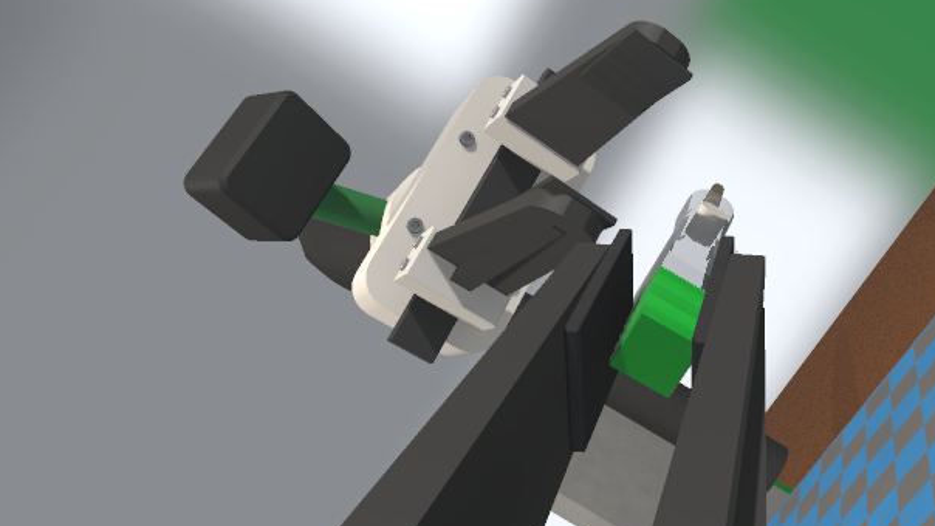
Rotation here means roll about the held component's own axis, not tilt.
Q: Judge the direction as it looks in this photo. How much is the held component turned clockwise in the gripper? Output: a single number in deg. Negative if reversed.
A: 29
